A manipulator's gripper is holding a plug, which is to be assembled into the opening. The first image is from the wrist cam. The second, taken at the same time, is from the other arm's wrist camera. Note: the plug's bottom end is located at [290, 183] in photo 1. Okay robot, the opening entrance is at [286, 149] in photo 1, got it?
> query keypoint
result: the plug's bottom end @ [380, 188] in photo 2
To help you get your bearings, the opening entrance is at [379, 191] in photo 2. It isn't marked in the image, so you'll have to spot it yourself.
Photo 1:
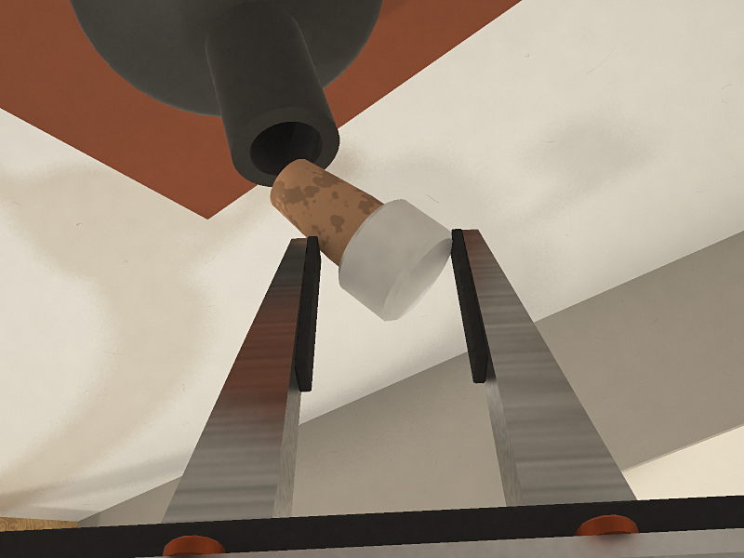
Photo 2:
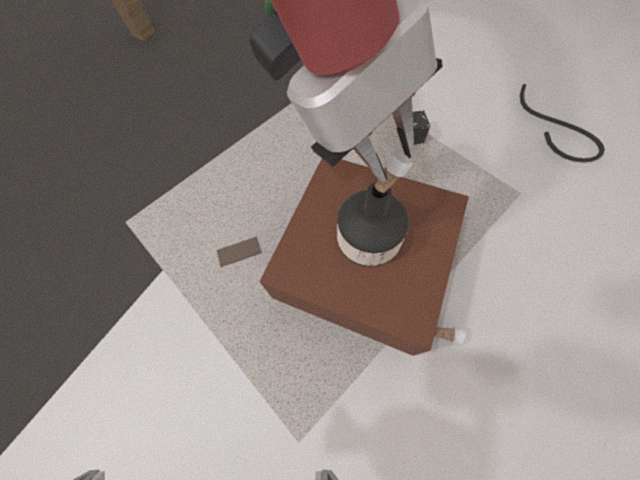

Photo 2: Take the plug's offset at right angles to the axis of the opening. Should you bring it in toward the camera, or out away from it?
Out away from it
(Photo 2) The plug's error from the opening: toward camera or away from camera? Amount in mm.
Toward camera, 1.5 mm.
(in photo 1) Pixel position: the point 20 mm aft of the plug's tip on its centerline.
[373, 244]
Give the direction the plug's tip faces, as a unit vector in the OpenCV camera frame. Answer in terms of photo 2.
[-0.41, 0.63, 0.66]
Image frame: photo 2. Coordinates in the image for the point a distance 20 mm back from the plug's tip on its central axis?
[394, 169]
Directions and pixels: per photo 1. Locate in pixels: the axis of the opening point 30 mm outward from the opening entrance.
[327, 281]
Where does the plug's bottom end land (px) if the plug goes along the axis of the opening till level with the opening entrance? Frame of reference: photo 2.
[379, 193]
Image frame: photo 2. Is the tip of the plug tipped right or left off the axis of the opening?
Left
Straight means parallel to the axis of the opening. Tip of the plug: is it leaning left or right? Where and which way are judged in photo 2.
Left.
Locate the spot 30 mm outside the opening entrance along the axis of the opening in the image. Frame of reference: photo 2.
[384, 169]
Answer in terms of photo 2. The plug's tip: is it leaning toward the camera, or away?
toward
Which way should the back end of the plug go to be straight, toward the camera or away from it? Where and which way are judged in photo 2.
Toward the camera, by 26°.
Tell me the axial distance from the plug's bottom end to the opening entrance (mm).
7.2
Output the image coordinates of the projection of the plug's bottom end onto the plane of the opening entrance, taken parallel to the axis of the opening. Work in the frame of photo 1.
[282, 155]
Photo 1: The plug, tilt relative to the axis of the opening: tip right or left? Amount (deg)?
32° left
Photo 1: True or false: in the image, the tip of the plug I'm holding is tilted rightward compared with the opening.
False
